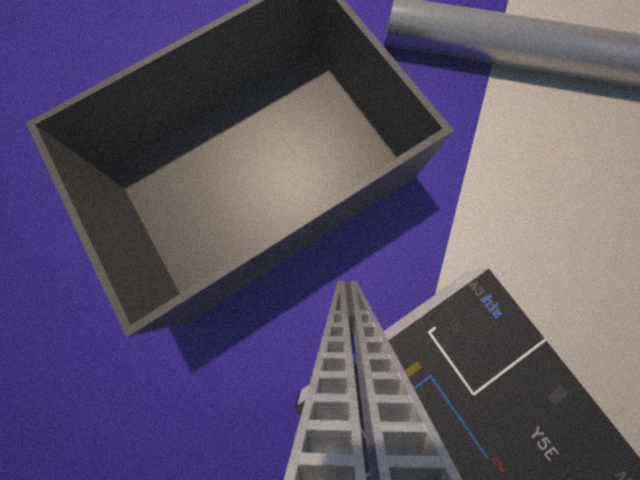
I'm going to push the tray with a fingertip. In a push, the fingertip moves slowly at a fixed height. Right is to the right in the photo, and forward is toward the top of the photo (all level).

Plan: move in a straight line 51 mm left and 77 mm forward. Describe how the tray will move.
It slides along with almost no turn.
